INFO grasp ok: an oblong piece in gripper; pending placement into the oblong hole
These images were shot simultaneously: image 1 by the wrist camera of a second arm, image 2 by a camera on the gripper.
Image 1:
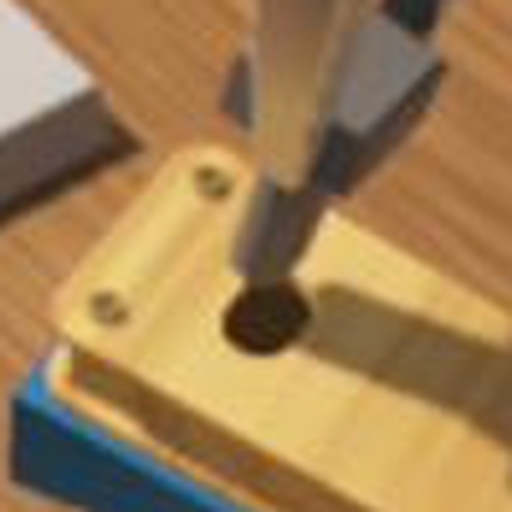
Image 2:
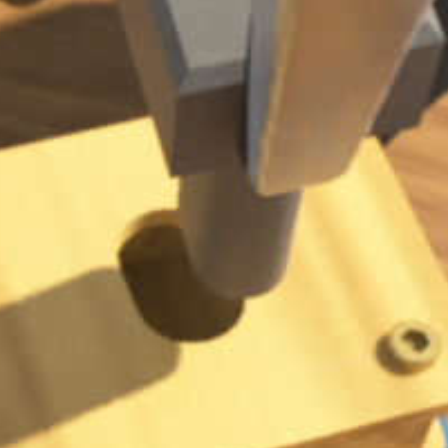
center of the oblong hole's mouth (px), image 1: (268, 313)
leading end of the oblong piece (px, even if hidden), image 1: (267, 252)
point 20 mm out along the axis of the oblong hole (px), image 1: (288, 218)
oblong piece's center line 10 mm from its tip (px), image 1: (287, 202)
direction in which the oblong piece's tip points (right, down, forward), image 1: [-0.40, 0.48, 0.78]
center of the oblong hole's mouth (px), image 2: (180, 274)
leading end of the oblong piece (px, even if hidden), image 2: (231, 237)
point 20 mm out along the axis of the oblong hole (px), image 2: (205, 122)
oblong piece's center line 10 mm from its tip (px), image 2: (241, 172)
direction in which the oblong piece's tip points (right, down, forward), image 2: [-0.01, 0.40, 0.92]
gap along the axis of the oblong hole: 7.8 mm
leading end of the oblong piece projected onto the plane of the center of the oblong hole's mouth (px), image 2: (220, 291)
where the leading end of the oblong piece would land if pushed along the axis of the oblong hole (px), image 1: (260, 289)
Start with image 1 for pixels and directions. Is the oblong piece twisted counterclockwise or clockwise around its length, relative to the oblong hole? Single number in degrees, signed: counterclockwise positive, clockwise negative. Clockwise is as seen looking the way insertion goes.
-4
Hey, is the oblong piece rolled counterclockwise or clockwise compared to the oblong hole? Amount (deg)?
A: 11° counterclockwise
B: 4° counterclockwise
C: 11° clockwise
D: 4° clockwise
D
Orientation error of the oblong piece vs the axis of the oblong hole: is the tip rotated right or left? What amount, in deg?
6° left
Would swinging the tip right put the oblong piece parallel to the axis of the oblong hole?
yes
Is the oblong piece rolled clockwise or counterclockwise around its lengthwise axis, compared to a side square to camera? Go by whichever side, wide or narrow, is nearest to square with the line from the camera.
clockwise
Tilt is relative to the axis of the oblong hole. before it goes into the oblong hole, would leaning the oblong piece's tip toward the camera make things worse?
yes
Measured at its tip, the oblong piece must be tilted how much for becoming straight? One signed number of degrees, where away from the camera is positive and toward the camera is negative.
+3°
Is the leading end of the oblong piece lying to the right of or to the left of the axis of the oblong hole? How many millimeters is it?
1.5 mm left
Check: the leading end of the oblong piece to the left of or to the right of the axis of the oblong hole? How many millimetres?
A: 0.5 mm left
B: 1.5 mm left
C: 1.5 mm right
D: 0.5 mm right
B
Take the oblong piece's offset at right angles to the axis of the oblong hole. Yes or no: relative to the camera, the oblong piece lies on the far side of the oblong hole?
Yes
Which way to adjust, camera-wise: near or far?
Near.
